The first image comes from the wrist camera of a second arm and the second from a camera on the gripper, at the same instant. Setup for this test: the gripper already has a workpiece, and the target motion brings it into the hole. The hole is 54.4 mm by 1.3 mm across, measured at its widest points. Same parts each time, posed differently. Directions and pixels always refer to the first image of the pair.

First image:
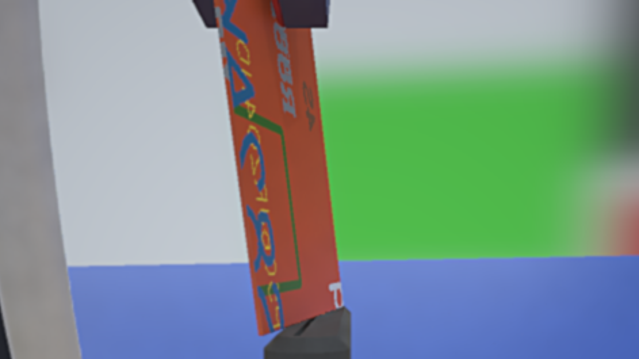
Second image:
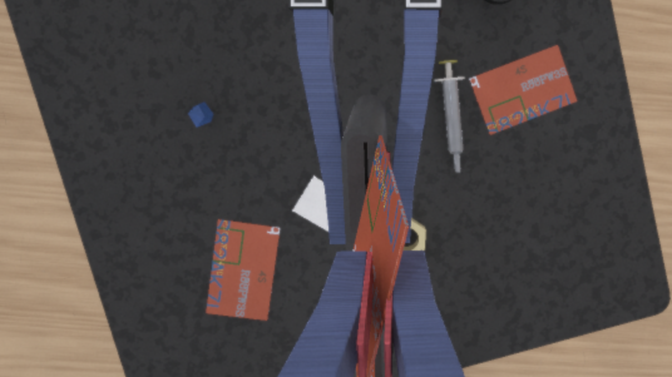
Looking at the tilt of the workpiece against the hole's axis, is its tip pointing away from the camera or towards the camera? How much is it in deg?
1° away

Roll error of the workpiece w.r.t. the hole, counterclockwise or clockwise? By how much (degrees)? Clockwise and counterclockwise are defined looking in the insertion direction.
14° clockwise

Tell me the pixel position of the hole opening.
[307, 324]

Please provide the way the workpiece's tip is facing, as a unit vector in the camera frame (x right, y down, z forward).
[0.11, 0.99, 0.12]

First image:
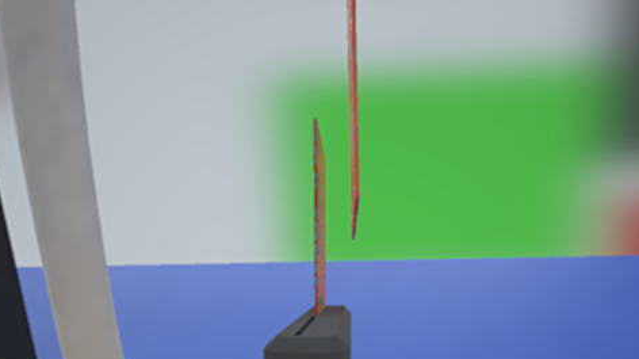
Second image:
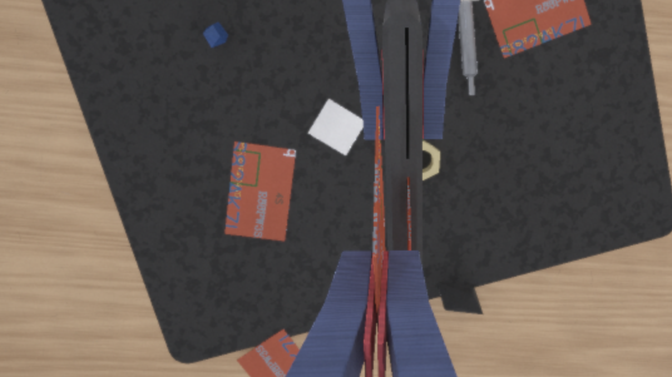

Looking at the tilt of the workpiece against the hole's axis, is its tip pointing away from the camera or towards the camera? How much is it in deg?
6° towards

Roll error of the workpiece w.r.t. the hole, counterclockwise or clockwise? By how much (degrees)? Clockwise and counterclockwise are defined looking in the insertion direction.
1° counterclockwise

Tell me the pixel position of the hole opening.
[307, 324]

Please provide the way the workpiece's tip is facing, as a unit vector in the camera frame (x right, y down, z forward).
[0.02, 1.00, 0.00]

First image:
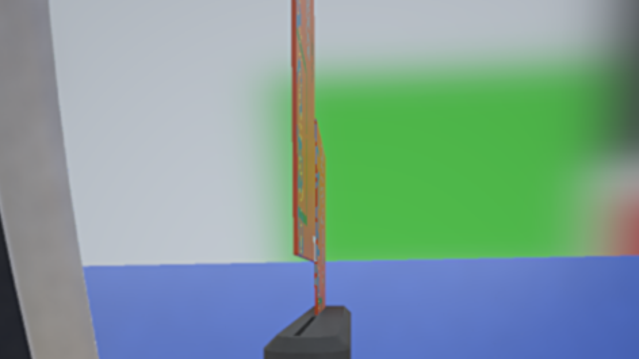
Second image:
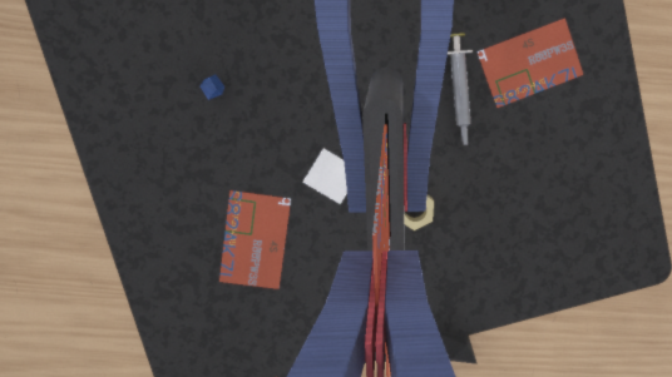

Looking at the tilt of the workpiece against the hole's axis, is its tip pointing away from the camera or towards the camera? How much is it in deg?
0°

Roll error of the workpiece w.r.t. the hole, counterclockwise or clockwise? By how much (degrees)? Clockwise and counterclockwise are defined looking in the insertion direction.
0°

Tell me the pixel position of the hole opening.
[307, 324]

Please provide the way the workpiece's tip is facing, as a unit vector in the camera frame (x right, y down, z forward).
[0.00, 1.00, 0.10]

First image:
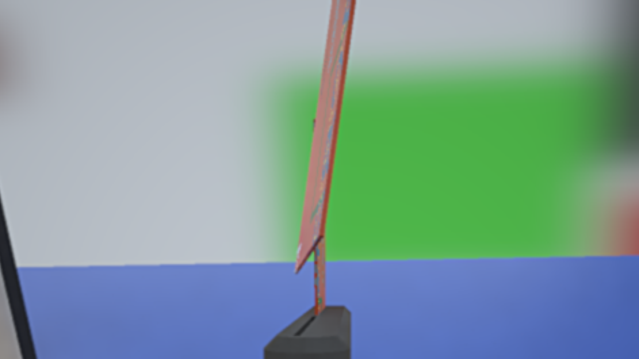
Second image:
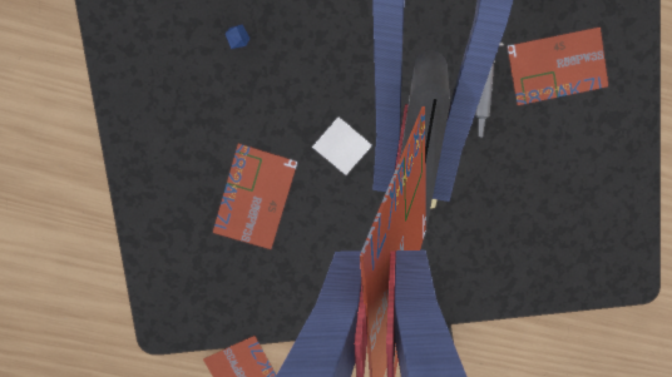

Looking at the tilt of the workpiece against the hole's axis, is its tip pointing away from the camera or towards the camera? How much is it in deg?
7° towards

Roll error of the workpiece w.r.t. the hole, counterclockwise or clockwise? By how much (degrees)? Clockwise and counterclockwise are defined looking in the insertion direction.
9° counterclockwise

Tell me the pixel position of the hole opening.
[307, 324]

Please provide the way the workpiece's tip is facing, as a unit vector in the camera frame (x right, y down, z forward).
[-0.13, 0.99, -0.04]
